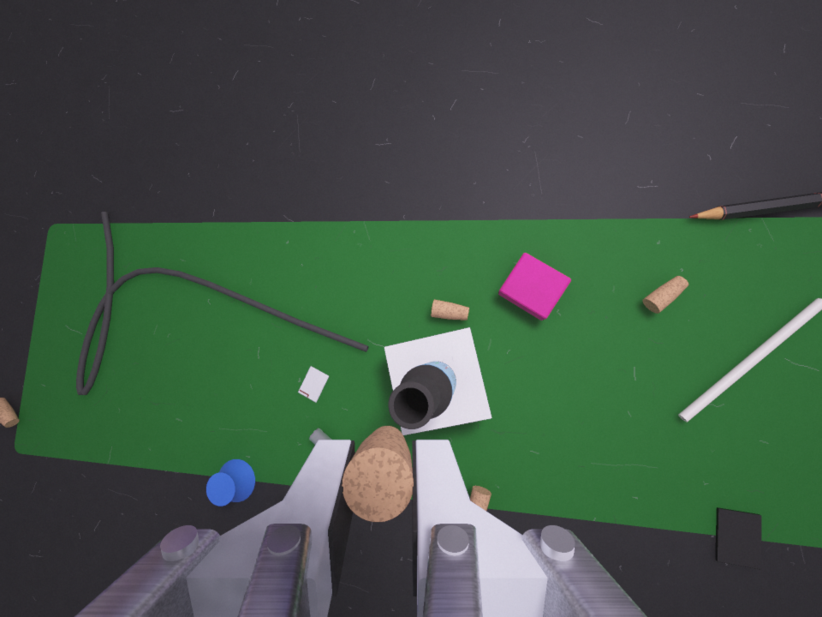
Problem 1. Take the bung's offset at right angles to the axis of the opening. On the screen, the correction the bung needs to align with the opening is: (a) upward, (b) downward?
(a) upward
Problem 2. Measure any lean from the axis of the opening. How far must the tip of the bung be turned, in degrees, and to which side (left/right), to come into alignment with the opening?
9.1 degrees, right
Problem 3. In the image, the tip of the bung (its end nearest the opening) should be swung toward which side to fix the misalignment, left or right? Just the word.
right
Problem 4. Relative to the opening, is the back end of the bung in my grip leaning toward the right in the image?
Yes
